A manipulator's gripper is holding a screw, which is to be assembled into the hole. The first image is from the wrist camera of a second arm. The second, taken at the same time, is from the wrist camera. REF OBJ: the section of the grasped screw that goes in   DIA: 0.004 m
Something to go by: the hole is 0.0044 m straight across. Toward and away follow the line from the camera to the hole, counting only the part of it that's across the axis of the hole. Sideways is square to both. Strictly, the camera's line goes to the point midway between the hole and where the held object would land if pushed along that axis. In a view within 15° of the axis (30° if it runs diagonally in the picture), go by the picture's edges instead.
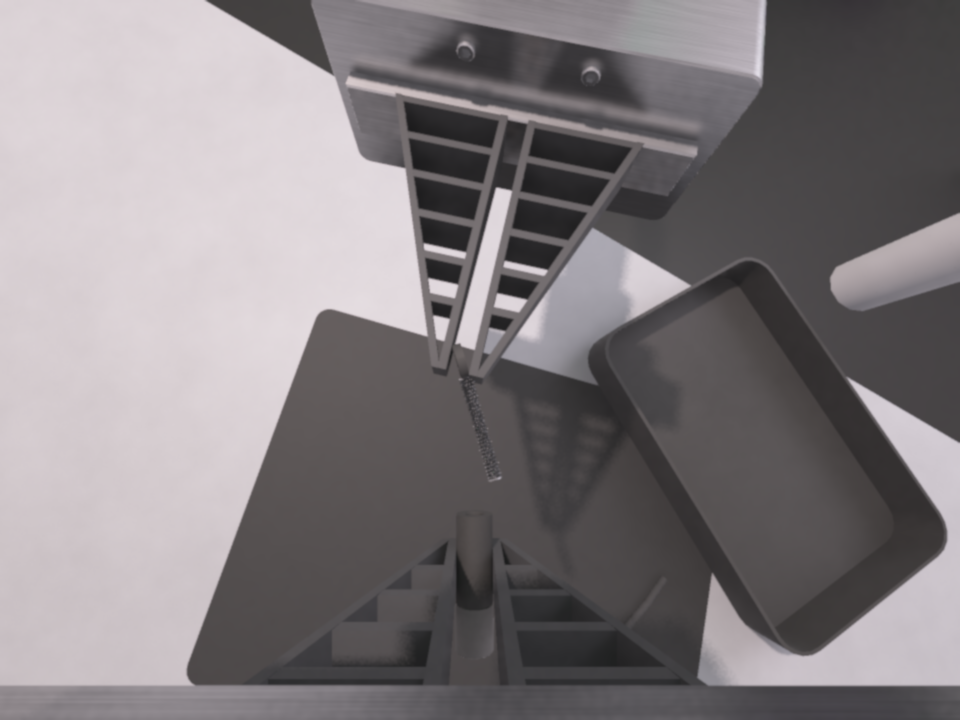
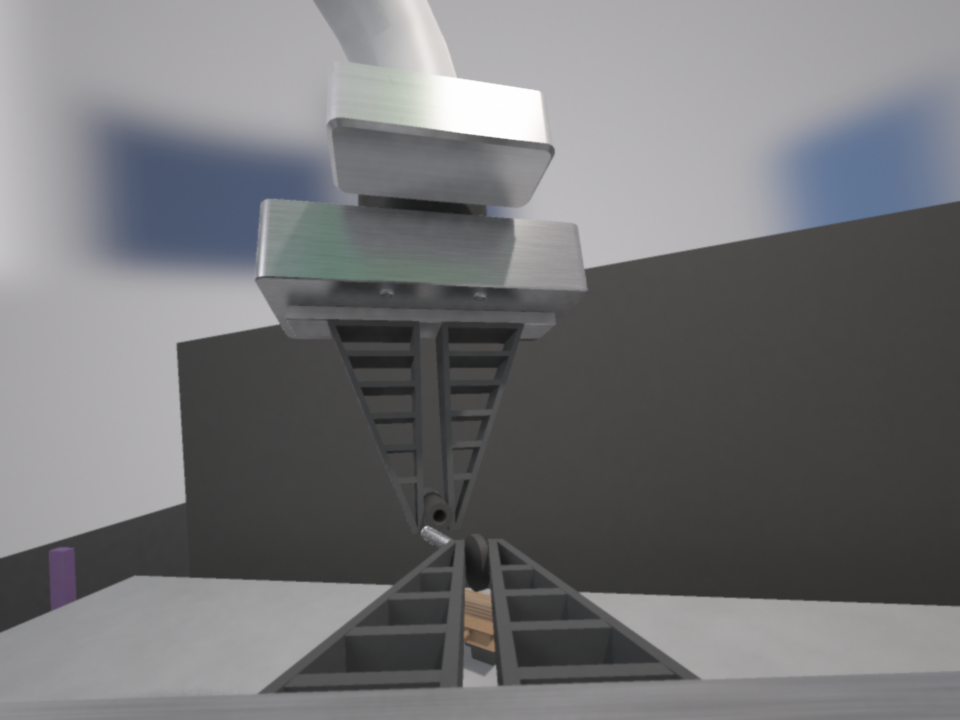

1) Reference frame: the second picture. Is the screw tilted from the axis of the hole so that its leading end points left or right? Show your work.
Leading end at (426, 532)
30 mm back along its center line: (473, 560)
If it were straight, that would be at (440, 566)
The difference has a component of 31.8 px right
At about 4.14 px/mm, that's 31.8 / 4.14 = 7.7 mm
Its back end leans asin(7.7 / 30) = 15° that way, so its leading end points left
Answer: Left
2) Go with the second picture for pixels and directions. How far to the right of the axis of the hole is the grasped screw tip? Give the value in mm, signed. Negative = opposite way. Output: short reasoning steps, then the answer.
Leading end at (426, 532), hole at (439, 516)
Gap along the axis ≈ 7.9 mm
Pushed straight in, it lands at (423, 526)
Its miss has a component of 18.6 px left
Scale that way ≈ 3.09 px/mm
Offset = 18.6 / 3.09 = 6.0 mm
Answer: -6.0
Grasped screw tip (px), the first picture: (495, 479)
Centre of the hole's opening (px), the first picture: (474, 513)
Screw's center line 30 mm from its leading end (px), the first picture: (462, 368)
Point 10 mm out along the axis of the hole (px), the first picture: (474, 471)
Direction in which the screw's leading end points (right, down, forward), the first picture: [0.28, 0.95, -0.15]
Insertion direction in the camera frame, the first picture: [0.00, 0.99, -0.16]
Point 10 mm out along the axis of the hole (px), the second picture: (444, 524)
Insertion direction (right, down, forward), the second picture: [-0.23, 0.12, 0.97]
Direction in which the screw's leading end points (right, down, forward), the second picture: [-0.49, 0.12, 0.86]
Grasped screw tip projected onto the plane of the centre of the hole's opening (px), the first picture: (495, 511)
